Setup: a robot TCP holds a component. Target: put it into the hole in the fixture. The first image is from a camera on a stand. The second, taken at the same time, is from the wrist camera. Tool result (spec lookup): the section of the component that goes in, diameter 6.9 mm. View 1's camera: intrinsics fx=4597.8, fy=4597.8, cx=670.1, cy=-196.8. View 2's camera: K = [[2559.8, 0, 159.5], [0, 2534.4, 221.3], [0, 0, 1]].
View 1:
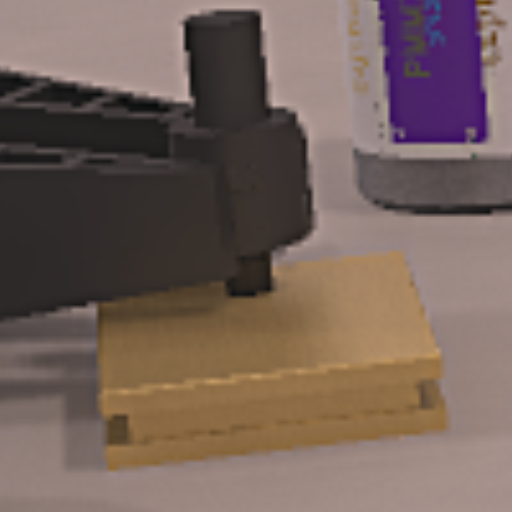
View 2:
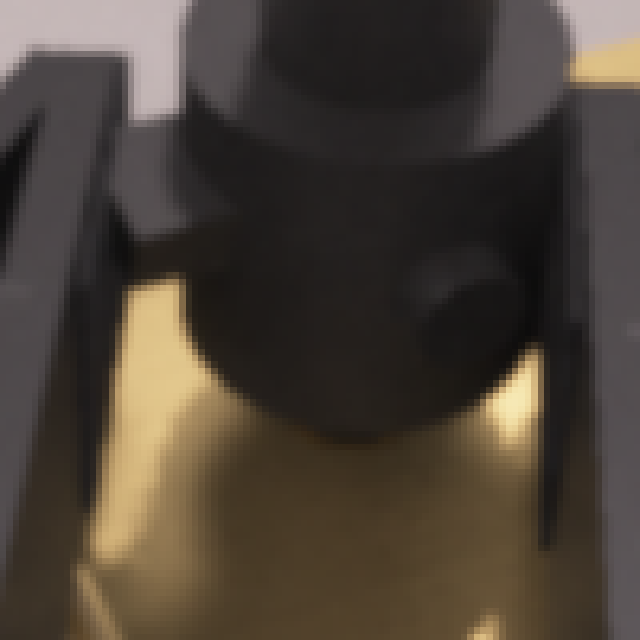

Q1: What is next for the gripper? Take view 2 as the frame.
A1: It's lined up and straight, so slide it straight in.
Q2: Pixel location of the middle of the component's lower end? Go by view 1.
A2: (250, 290)
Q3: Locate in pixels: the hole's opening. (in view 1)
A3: (250, 291)
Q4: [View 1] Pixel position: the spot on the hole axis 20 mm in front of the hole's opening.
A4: (237, 158)
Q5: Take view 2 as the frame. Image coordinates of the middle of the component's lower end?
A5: (351, 402)
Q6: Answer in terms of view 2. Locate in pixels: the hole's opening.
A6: (349, 404)
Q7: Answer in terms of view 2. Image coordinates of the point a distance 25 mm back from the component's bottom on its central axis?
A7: (375, 46)
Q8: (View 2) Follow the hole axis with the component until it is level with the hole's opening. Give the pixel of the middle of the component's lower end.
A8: (351, 404)
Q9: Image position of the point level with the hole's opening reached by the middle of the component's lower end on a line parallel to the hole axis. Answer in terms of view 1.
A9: (250, 291)
